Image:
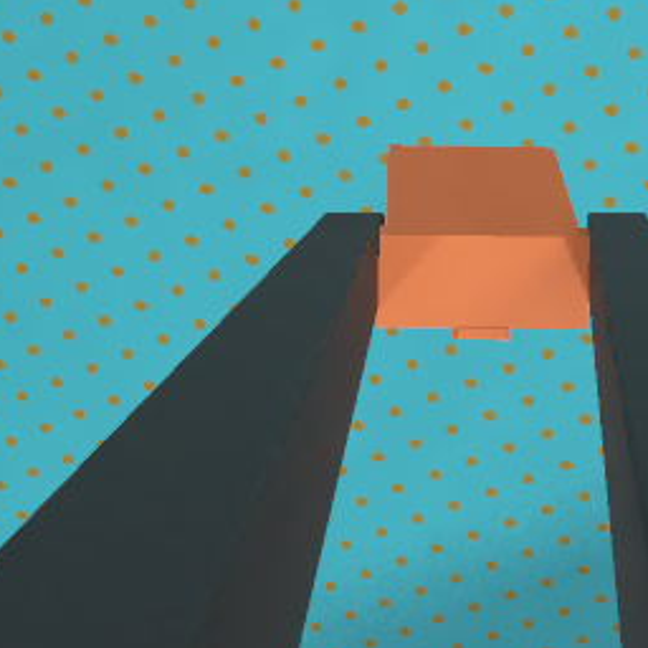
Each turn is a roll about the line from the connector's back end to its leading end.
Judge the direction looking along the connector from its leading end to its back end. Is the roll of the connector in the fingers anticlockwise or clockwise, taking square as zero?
Anticlockwise
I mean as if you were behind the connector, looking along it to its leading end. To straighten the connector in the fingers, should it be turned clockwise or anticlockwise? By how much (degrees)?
3° anticlockwise
